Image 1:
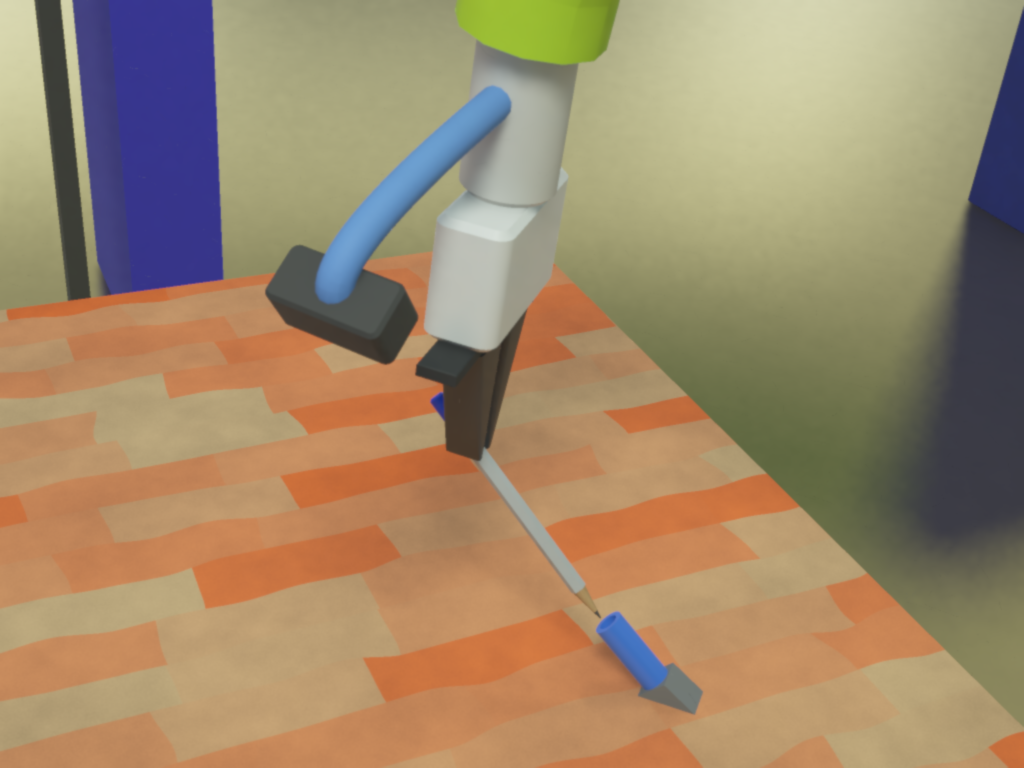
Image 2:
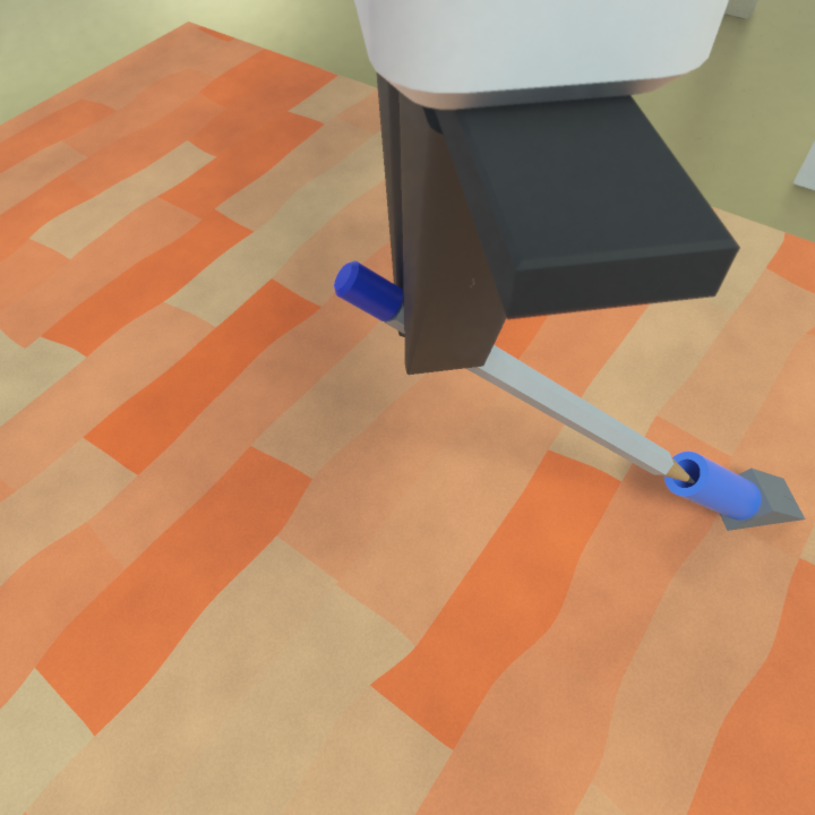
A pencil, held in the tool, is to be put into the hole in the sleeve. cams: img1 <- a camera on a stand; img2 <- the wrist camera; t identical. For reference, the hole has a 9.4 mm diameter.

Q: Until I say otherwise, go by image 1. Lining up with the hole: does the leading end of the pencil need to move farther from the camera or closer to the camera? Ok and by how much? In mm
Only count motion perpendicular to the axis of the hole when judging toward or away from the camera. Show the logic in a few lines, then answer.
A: Image 1: leading end at x=600, y=618, hole at x=608, y=622
Image 2: leading end at x=693, y=482, hole at x=685, y=473
Let g be the gap along the axis, d the offset away from image 1's camera, and s the offset to the right in image 1
s ≈ -1.5 mm
In image 1 it looks 3.6 mm out along the axis: 0.94 g + 0.35 d = 3.6
In image 2 it looks -3.0 mm out along the axis: 0.51 g + 0.86 d + 0.01 s = -3.0
Solving: g = 6.6 mm, d = -7.4 mm
=> farther, 7.4 mm

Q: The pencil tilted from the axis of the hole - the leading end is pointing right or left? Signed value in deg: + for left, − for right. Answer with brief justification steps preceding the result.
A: Leading end at x=600, y=618
50 mm back along its center line: x=538, y=534
If it were straight, that would be at x=534, y=539
The difference has a component of 5.8 px right
At about 2.16 px/mm, that's 5.8 / 2.16 = 2.7 mm
Its tail end leans asin(2.7 / 50) = 3° that way, so its leading end points left
=> 3

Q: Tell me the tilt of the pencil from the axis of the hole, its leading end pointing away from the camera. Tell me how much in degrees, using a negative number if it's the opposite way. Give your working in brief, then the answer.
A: If it were straight, the pencil would be seen about 70° from end-on
It's seen about 73° from end-on
Its tail end leans 73 - 70 = 3° farther from the camera, so its leading end points closer to the camera
=> -3

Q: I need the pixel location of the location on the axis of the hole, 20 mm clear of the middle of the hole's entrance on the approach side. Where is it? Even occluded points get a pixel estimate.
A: x=582, y=591

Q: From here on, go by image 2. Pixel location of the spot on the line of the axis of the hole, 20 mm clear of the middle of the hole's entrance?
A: x=652, y=457

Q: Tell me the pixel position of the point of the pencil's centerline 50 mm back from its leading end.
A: x=592, y=423

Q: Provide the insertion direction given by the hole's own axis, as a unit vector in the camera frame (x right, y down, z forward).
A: [0.75, 0.30, 0.59]

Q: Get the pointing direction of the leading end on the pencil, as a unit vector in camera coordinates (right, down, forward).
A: [0.76, 0.37, 0.53]

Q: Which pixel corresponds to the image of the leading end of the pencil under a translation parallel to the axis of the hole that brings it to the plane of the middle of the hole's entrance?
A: x=704, y=487

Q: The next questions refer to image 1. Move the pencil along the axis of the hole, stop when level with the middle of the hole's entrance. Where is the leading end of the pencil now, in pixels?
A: x=609, y=628

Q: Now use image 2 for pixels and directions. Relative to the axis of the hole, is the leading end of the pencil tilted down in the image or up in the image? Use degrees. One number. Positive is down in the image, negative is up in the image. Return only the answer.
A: 3

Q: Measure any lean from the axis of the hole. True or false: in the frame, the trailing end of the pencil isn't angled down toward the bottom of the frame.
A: True
